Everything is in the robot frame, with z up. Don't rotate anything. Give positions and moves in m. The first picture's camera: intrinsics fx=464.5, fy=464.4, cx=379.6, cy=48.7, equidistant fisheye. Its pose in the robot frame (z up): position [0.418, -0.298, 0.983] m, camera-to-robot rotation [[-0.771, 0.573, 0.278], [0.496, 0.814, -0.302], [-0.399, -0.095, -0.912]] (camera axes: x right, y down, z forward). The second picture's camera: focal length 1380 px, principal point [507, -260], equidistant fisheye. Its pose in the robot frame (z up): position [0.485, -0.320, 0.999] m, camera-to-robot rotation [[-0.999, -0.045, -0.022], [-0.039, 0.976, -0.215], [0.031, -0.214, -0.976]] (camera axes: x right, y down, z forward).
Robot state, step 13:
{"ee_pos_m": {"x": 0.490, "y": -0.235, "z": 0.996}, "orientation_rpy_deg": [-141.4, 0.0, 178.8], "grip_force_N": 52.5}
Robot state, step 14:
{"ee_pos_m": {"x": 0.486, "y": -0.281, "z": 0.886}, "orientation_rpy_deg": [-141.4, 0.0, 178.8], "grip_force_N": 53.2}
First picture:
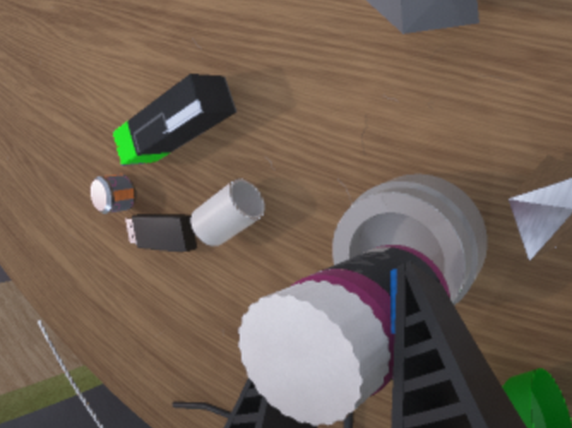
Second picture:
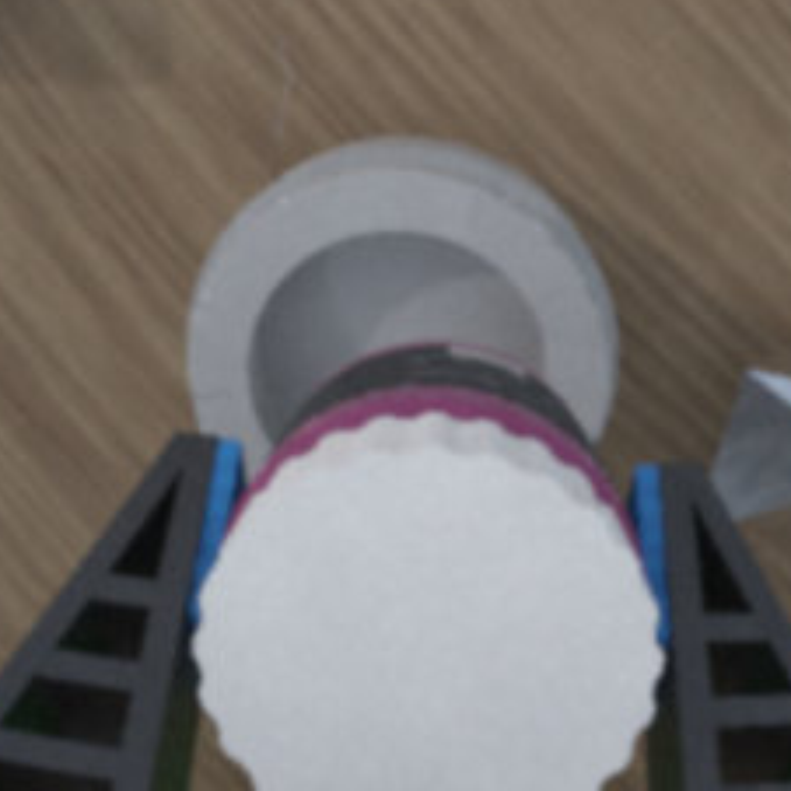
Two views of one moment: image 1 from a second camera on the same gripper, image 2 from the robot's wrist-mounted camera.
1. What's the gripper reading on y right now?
-0.281 m
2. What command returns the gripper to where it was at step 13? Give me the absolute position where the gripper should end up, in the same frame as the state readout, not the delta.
{"x": 0.490, "y": -0.235, "z": 0.996}
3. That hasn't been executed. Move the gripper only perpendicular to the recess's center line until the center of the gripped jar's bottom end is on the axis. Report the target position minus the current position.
{"x": 0.005, "y": -0.008, "z": 0.000}
